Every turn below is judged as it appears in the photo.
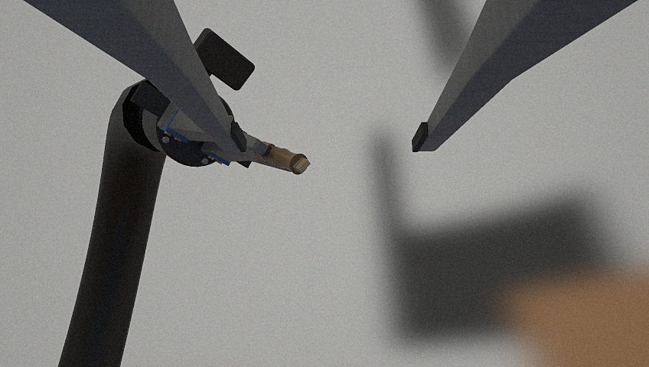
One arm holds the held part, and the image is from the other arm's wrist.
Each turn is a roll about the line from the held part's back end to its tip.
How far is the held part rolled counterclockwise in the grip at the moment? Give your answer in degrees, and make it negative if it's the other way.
-16.4
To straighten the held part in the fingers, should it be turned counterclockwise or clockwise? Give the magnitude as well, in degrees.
16.4° counterclockwise
